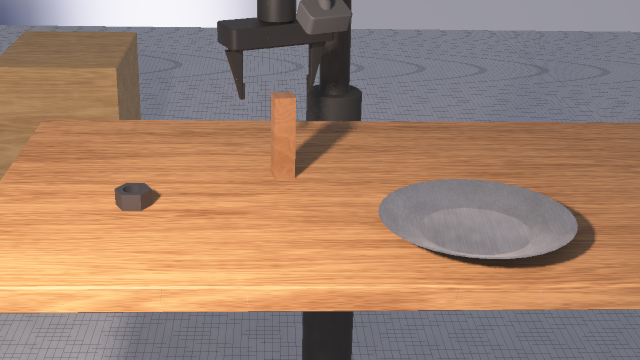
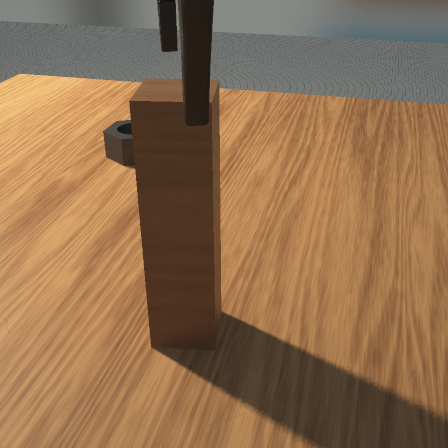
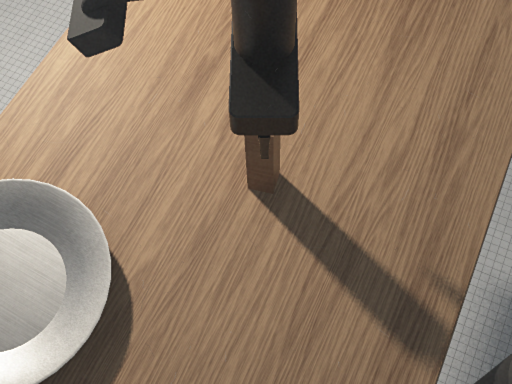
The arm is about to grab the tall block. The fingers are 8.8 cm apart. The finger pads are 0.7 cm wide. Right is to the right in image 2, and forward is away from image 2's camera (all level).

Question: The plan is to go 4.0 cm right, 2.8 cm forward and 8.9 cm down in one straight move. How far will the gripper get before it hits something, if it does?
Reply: About 7.8 cm
